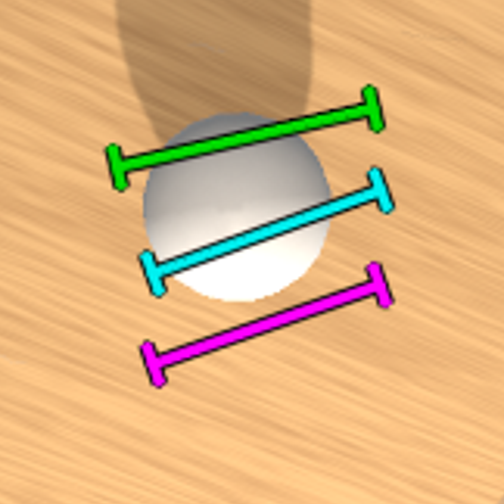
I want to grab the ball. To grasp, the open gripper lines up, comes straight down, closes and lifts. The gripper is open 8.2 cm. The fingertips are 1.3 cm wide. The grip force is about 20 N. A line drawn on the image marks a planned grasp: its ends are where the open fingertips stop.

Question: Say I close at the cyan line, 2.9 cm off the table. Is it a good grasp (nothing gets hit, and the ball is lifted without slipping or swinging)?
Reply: Yes.
